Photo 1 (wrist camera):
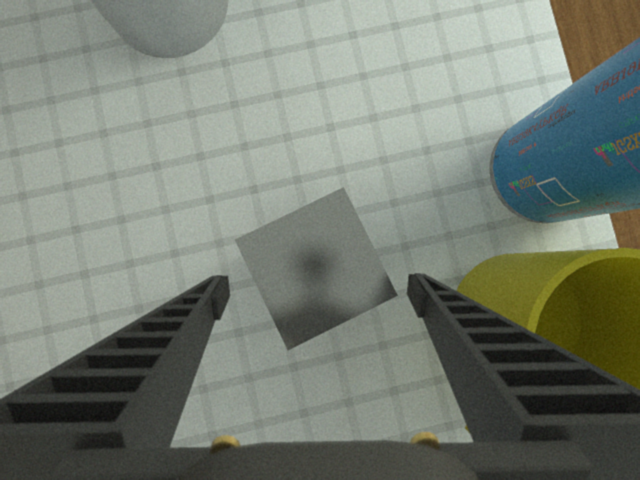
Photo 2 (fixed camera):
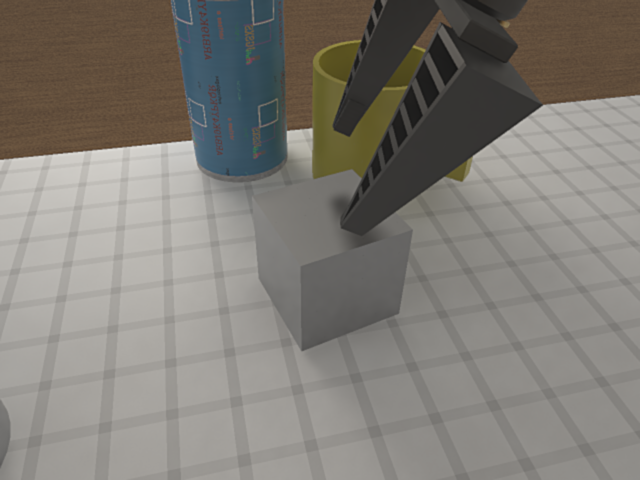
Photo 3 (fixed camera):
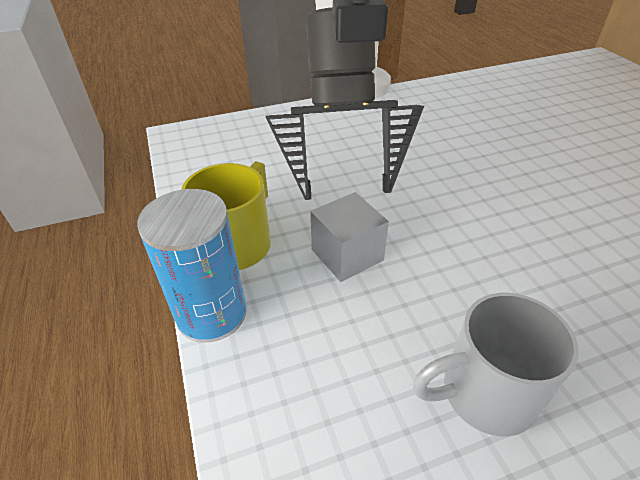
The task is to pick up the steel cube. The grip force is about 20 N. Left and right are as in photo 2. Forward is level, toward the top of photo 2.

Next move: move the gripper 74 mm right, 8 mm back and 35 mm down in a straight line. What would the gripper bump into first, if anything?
Nothing
